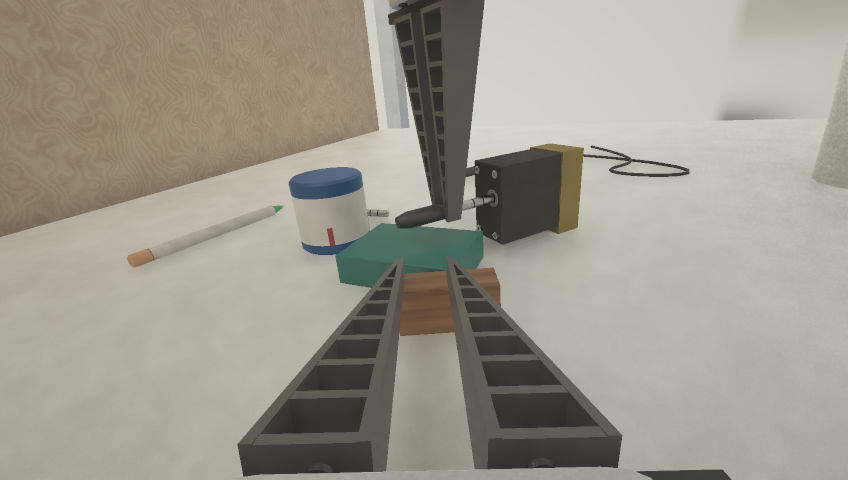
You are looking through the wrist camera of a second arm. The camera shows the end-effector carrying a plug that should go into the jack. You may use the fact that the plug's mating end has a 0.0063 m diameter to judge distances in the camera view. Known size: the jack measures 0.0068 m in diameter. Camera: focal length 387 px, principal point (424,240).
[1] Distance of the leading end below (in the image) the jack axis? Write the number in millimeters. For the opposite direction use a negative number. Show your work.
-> Leading end at (492,198), jack at (492,198)
Gap along the axis ≈ 0.2 mm
Pushed straight in, it lands at (492,198)
Its miss has a component of 0.0 px down in the image
Scale that way ≈ 1.49 px/mm
Offset = 0.0 / 1.49 = 0.0 mm
Answer: 0.0
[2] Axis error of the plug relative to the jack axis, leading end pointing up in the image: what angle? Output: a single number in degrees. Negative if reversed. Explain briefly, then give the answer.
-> Leading end at (492,198)
50 mm back along its center line: (427,214)
If it were straight, that would be at (427,214)
The difference has a component of 0.1 px down in the image
At about 1.62 px/mm, that's 0.1 / 1.62 = 0.1 mm
Its rear end leans asin(0.1 / 50) = 0° that way
Answer: 0
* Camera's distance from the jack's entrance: 26.6 cm
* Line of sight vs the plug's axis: 54 deg
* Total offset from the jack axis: 0.0 mm
